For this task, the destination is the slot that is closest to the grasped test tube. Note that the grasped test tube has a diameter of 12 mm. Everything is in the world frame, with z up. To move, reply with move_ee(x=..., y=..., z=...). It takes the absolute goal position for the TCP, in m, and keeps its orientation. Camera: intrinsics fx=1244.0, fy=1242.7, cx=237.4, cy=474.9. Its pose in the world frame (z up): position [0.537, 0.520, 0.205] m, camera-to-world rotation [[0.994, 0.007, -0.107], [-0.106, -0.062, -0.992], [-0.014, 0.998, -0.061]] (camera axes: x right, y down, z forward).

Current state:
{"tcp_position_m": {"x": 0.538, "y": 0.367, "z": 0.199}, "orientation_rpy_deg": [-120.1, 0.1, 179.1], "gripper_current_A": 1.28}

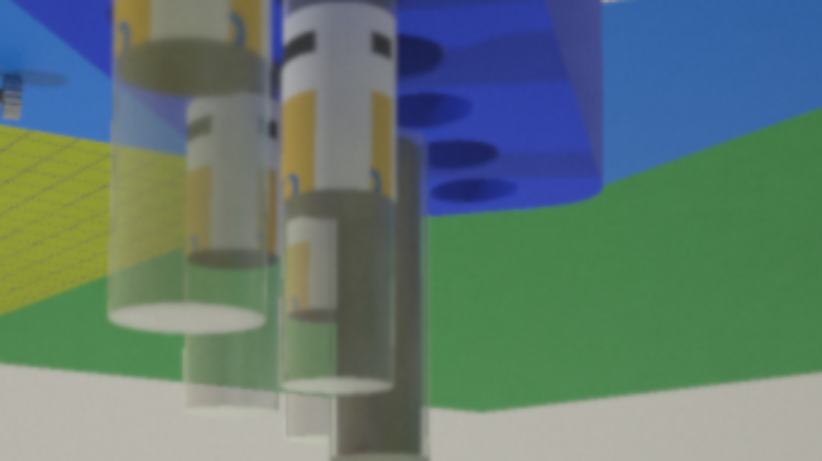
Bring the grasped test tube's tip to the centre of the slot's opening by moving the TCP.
move_ee(x=0.539, y=0.367, z=0.189)

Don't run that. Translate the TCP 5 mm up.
move_ee(x=0.538, y=0.367, z=0.204)
